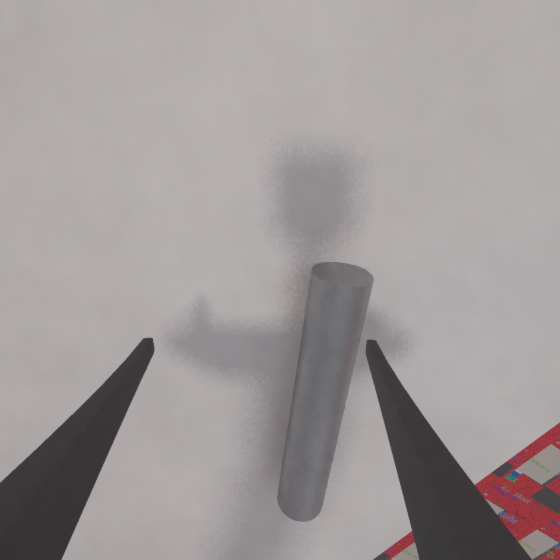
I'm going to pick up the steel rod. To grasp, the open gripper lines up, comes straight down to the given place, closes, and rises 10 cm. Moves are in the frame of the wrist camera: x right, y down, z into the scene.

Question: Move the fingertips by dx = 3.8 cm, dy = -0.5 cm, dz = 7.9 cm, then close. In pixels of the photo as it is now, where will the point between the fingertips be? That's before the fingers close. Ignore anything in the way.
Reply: (331, 313)

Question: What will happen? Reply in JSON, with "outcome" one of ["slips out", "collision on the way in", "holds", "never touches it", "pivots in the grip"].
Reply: {"outcome": "pivots in the grip"}

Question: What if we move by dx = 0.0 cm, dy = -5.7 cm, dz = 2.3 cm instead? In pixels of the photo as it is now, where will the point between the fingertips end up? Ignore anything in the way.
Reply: (262, 207)

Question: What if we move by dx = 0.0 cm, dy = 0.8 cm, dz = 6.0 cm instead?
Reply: (265, 341)

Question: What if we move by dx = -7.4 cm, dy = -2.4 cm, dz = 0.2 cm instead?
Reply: (67, 283)

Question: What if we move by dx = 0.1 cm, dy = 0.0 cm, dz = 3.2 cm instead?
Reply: (266, 333)

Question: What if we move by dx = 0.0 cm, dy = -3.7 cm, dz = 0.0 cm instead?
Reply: (259, 247)

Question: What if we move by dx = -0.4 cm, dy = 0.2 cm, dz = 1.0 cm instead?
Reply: (251, 344)

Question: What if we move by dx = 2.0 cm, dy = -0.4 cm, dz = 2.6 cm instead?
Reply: (306, 326)

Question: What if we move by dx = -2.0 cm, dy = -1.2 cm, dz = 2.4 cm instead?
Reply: (217, 309)
